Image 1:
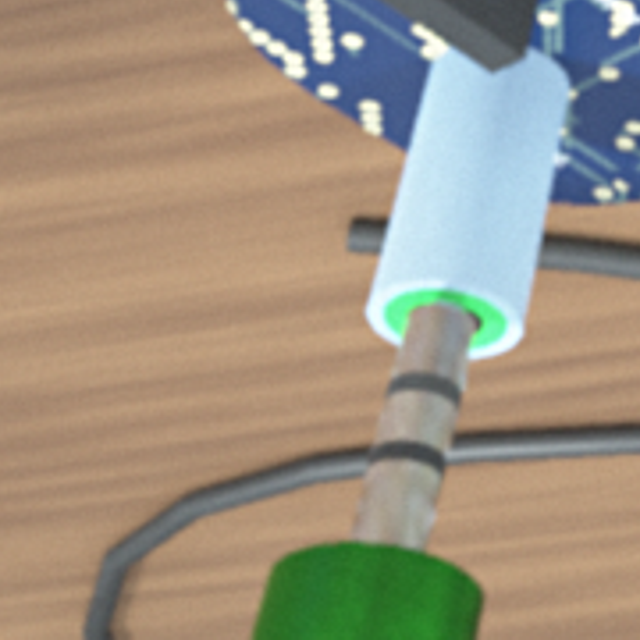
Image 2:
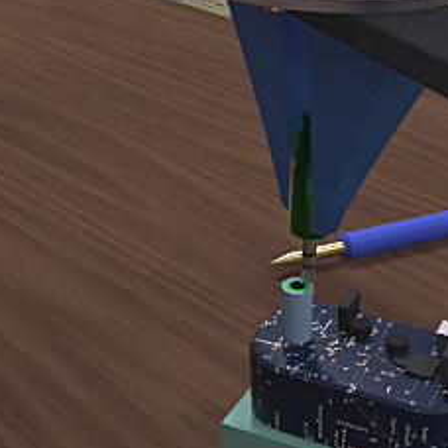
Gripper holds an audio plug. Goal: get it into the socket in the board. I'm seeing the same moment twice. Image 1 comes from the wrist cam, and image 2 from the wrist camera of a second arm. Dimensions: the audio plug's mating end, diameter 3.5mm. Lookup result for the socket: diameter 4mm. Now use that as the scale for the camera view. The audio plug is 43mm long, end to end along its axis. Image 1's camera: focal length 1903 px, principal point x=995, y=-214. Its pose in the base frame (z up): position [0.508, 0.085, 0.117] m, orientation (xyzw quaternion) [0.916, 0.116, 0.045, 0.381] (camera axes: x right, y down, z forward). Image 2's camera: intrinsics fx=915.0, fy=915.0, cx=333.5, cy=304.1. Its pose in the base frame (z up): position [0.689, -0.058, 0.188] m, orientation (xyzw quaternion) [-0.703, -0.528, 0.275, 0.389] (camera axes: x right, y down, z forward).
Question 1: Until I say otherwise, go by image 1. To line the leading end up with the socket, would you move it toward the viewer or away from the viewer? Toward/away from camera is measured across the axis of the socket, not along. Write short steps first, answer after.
Image 1: leading end at x=443, y=314, socket at x=445, y=320
Image 2: leading end at x=307, y=280, socket at x=297, y=285
Let g be the gap along the axis, d the offset away from image 1's camera, and s the offset to the right in image 1
s ≈ -0.1 mm
In image 1 it looks -0.3 mm out along the axis: 0.88 g + 0.47 d = -0.3
In image 2 it looks 2.5 mm across the axis (right is positive): -0.98 d + 0.2 s = 2.5
Solving: g = 1.0 mm, d = -2.6 mm
Answer: Away

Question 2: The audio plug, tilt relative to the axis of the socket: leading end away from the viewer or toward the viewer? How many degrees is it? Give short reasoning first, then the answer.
If it were straight, the audio plug would be seen about 62° from end-on
It's seen about 60° from end-on
Its back end leans 62 - 60 = 2° toward the viewer, so its leading end points away from the viewer
Answer: Away, 2°
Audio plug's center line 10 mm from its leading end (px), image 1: x=397, y=504
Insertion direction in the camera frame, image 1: [0.01, -0.71, 0.71]
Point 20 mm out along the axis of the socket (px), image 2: x=297, y=214
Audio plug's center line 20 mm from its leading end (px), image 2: x=311, y=208
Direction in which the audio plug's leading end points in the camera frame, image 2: [-0.06, 0.84, 0.53]
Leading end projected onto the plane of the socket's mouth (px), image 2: x=307, y=284
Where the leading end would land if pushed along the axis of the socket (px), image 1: x=448, y=295
